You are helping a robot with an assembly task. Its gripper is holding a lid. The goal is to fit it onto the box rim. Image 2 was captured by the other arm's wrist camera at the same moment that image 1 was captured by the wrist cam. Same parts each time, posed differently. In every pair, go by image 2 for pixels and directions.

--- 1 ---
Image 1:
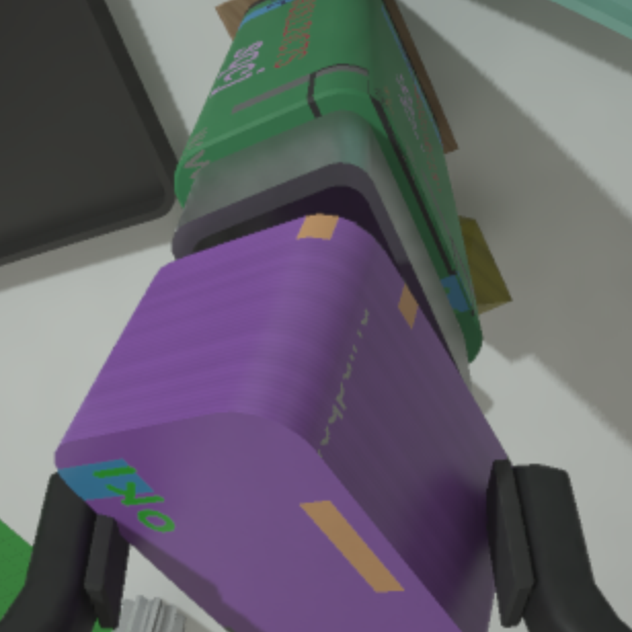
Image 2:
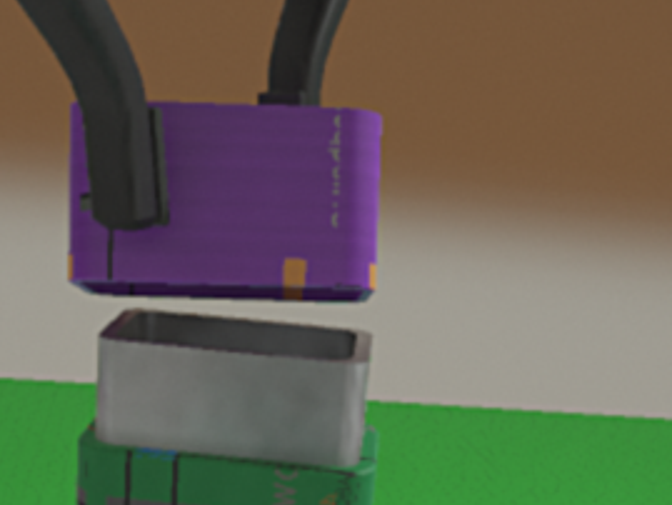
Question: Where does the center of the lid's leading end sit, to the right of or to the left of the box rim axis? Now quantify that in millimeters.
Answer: 3.3 mm left
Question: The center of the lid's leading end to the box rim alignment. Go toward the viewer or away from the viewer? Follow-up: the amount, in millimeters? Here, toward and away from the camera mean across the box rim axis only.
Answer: 0.4 mm toward
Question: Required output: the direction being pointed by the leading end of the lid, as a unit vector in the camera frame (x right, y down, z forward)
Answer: [-0.03, 1.00, 0.07]

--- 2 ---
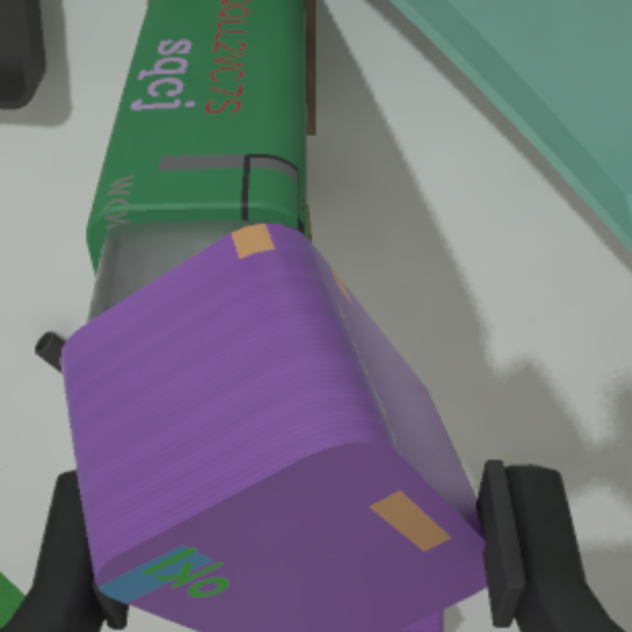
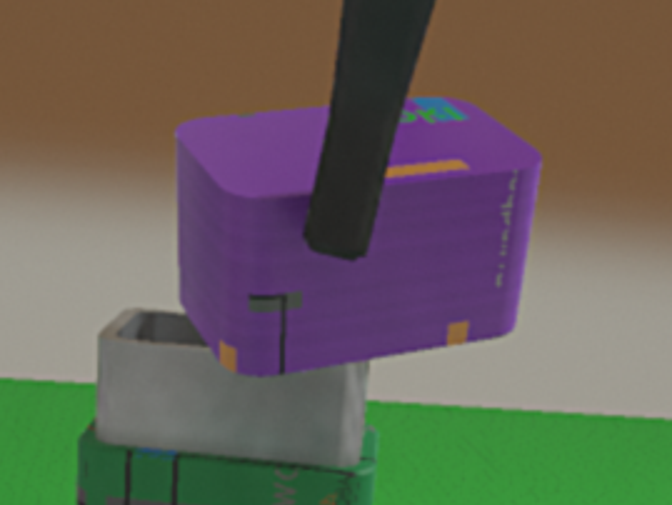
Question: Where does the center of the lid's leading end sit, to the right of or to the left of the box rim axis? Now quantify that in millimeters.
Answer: 18.3 mm right
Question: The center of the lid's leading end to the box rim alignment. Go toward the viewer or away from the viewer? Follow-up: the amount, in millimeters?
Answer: 12.9 mm away
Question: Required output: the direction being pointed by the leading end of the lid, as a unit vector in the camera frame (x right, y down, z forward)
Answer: [-0.05, 0.81, 0.59]

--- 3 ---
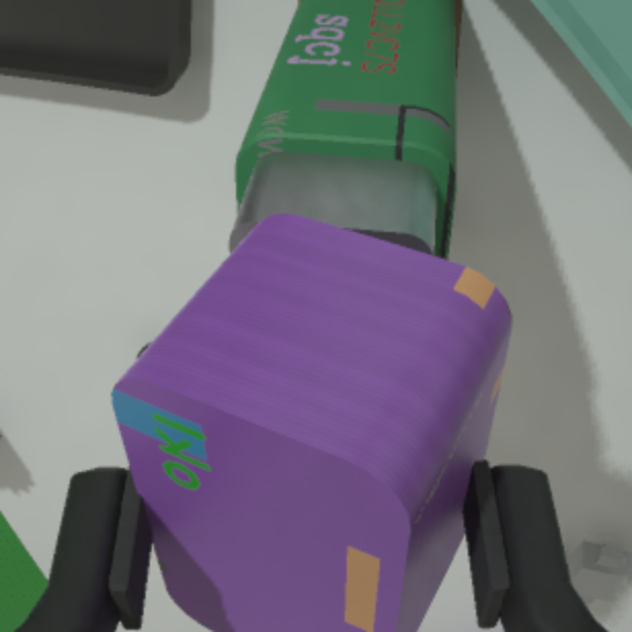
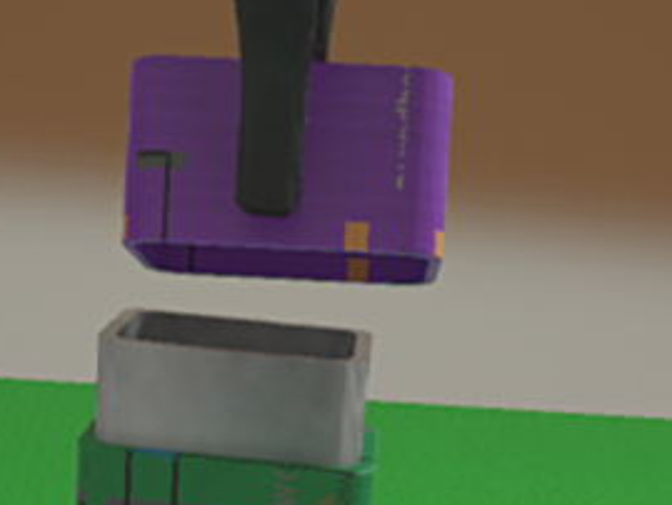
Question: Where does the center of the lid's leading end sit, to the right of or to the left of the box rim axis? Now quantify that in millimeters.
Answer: 7.0 mm right
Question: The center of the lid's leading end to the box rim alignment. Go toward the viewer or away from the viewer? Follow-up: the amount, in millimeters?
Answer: 8.2 mm away
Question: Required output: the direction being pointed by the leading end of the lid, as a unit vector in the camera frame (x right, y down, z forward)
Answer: [-0.06, 1.00, 0.01]
